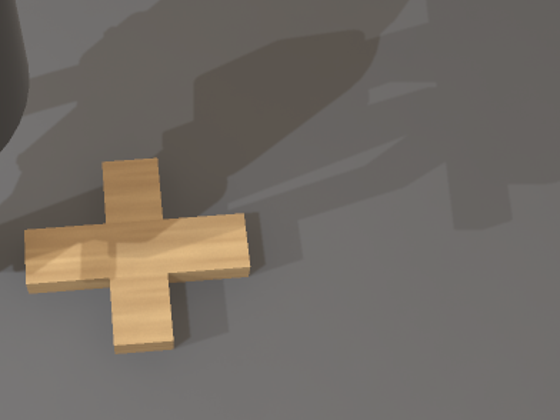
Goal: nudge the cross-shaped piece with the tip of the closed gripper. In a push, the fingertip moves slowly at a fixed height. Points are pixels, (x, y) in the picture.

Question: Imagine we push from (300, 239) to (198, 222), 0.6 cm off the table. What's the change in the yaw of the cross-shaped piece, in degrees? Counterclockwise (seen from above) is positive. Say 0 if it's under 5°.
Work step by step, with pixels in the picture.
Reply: In the picture, it goes mostly left.
The center of mass is at (136, 253).
The push's line passes above the center of mass.
Pushing left, above the center of mass, turns it counterclockwise.
Answer: 6
